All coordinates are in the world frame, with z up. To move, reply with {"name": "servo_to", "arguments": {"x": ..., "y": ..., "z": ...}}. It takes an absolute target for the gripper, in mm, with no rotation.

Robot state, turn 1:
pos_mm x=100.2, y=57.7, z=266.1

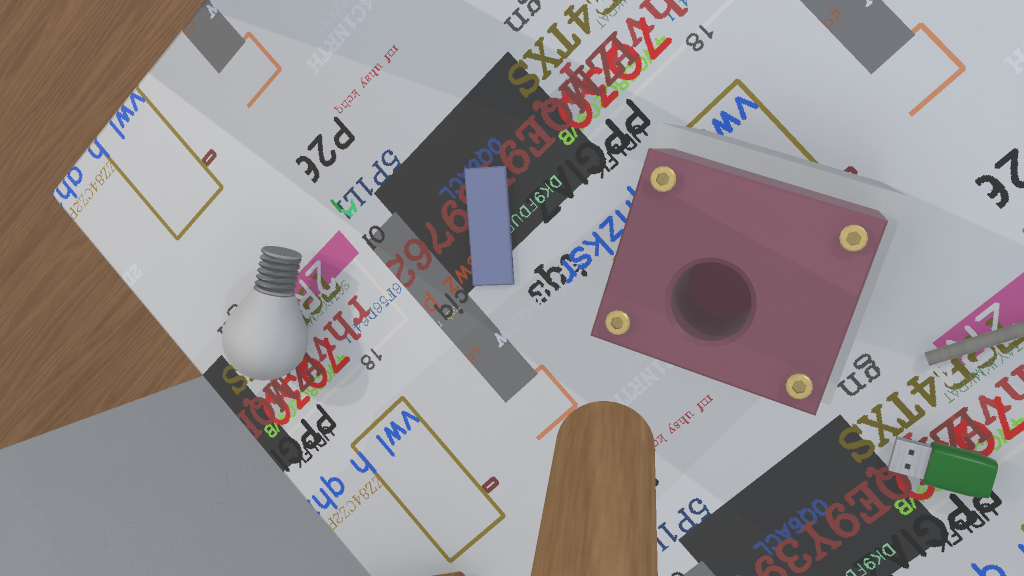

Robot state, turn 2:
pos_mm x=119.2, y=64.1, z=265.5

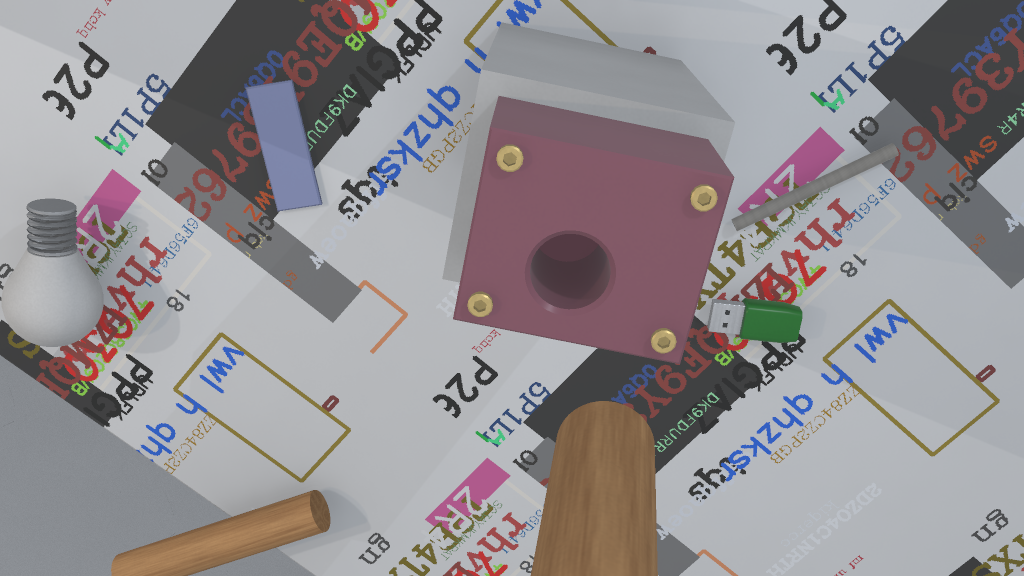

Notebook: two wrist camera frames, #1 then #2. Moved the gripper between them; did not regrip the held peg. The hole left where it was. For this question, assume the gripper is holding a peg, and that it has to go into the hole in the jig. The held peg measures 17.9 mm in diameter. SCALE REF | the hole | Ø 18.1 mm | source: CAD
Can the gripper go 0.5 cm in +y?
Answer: {"name": "servo_to", "arguments": {"x": 119.2, "y": 69.1, "z": 265.5}}
